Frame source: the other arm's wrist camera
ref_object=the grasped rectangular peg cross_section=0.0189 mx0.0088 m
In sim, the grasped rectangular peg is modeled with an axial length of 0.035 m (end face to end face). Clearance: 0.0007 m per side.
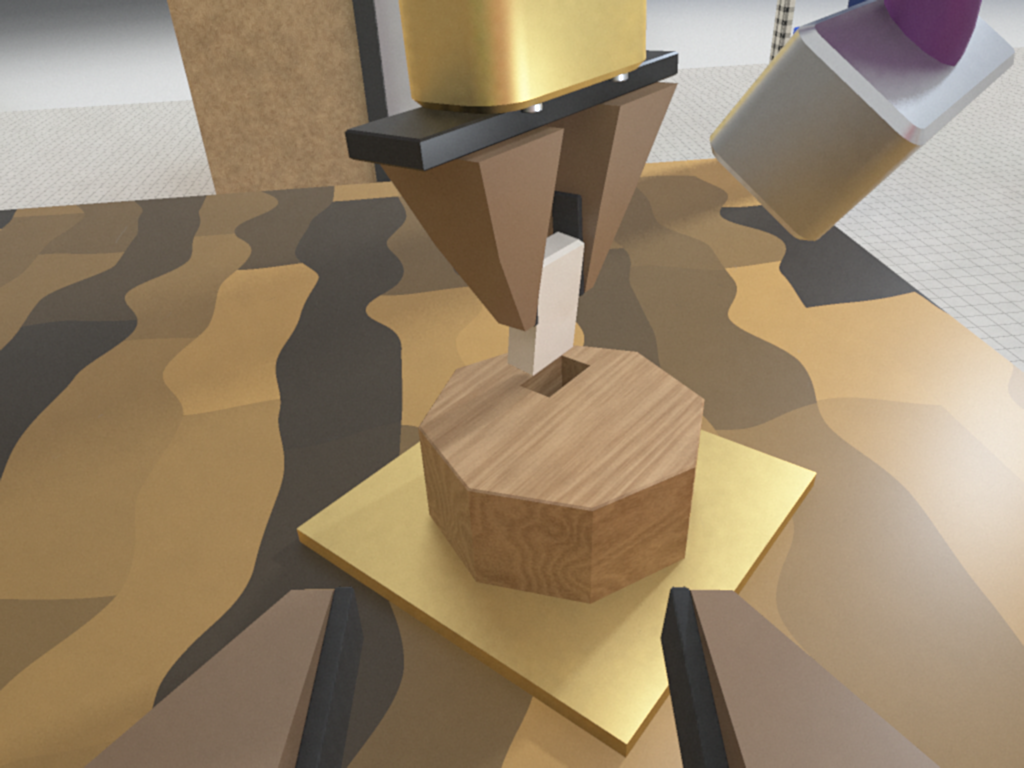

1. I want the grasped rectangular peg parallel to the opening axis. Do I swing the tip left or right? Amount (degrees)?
5° right
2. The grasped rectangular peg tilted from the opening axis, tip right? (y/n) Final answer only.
no
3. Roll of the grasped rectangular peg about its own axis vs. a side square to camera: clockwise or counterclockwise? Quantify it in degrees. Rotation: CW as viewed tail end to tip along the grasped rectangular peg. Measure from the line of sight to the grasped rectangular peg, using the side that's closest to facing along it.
34° clockwise
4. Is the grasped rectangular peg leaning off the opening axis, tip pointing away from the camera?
yes
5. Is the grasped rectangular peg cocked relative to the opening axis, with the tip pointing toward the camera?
no
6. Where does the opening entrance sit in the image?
(555, 375)
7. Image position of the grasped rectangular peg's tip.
(540, 358)
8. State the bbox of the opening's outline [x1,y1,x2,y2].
[519, 355, 590, 397]
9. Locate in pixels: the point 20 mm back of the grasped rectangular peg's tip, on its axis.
(545, 296)
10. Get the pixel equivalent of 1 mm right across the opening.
3.5
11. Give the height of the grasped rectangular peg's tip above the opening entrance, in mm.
5.7
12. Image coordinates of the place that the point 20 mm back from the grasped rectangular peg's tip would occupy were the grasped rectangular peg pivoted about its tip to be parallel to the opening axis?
(539, 294)
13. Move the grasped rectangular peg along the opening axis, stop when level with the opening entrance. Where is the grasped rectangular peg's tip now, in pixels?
(540, 375)
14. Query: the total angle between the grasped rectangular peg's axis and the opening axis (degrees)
6
